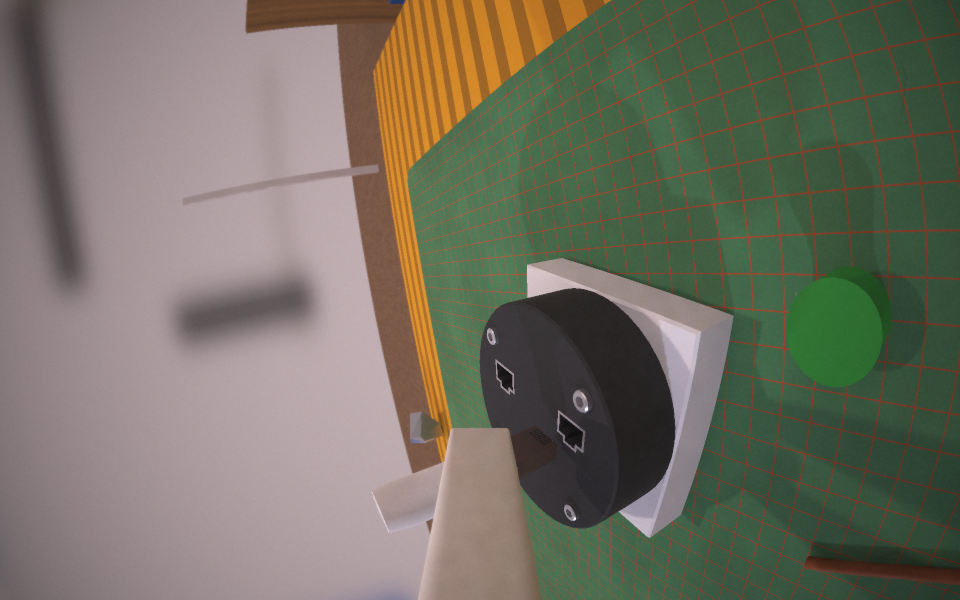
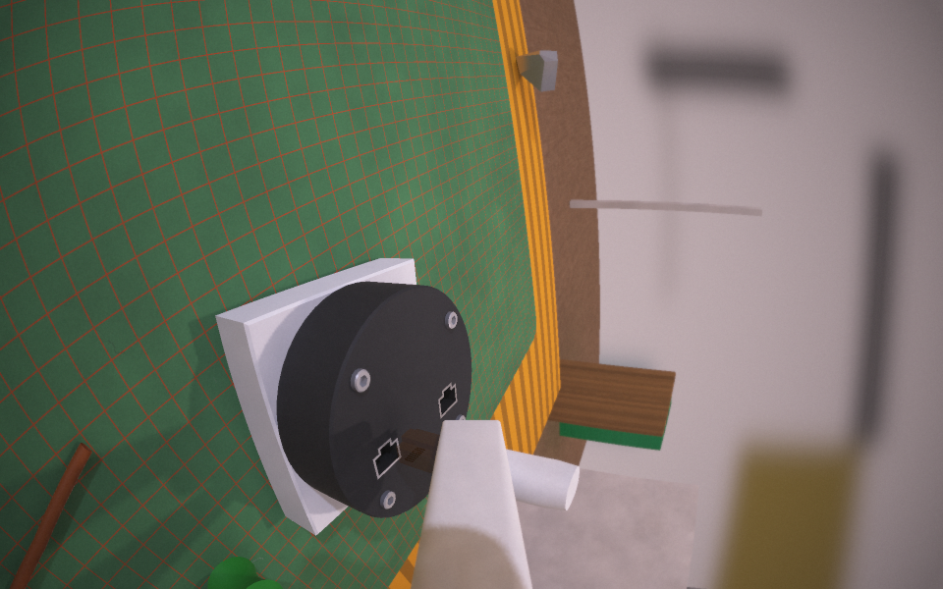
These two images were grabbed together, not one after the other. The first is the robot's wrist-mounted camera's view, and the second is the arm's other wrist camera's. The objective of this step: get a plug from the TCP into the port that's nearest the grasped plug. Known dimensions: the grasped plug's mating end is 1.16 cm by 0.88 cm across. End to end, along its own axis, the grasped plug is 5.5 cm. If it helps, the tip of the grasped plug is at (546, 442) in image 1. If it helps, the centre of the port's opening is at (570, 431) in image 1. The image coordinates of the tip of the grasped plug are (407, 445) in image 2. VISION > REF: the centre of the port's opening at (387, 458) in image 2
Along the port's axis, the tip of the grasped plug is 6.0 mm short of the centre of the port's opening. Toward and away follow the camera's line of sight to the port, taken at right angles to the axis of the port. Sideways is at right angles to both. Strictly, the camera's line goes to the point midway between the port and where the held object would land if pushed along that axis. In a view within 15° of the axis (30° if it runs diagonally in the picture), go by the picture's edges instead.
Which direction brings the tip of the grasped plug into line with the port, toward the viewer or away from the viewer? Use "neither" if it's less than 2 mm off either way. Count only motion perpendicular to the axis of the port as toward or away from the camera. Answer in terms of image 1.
Toward

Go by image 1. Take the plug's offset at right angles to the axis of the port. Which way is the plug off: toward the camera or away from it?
Away from the camera, 6.5 mm.

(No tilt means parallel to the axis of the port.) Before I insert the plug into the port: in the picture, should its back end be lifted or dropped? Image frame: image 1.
Lifted

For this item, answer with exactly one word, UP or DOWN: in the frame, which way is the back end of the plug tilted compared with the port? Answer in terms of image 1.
DOWN

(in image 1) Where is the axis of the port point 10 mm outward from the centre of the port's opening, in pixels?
(544, 442)

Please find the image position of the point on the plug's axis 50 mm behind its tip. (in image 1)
(398, 505)

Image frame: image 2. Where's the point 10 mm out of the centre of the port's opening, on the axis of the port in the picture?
(412, 466)

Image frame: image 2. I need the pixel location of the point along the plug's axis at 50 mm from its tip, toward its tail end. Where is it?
(554, 484)

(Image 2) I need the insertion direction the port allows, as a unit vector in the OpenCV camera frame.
[-0.89, -0.07, 0.44]

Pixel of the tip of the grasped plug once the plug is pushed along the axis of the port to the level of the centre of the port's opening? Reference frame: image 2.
(393, 440)

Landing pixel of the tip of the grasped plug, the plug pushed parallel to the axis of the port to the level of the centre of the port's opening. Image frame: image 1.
(561, 435)
